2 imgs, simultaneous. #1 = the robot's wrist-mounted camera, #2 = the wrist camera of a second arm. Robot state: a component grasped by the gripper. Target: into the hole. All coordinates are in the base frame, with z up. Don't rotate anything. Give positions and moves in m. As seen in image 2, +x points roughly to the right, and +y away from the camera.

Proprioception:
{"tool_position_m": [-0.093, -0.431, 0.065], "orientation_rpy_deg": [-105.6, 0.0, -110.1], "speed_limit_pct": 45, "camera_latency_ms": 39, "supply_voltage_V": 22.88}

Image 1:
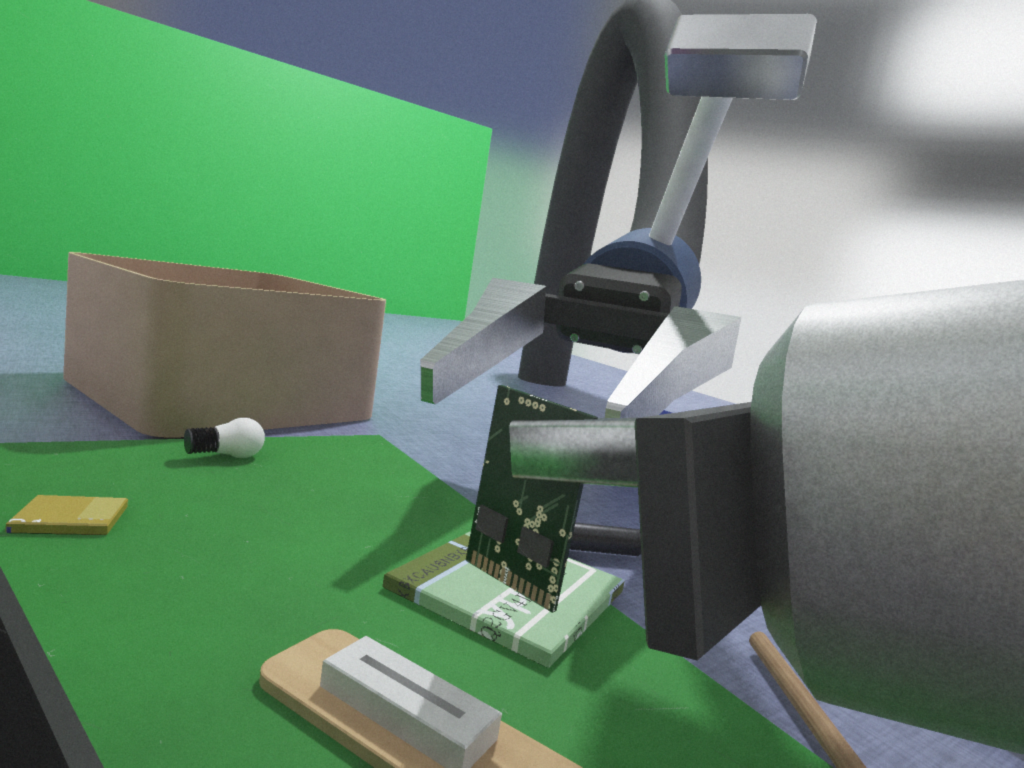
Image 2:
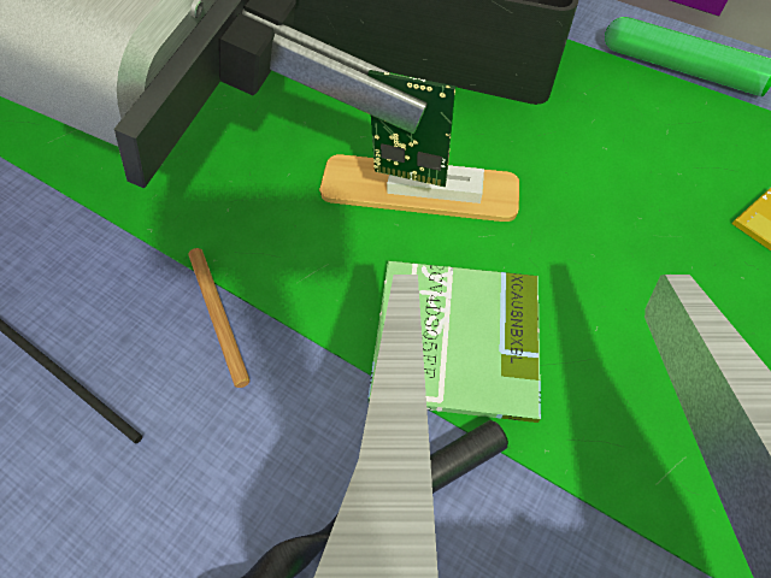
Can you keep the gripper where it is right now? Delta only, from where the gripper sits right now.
[0.000, 0.000, 0.000]

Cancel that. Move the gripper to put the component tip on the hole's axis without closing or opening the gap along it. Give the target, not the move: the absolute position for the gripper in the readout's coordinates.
[-0.080, -0.411, 0.065]
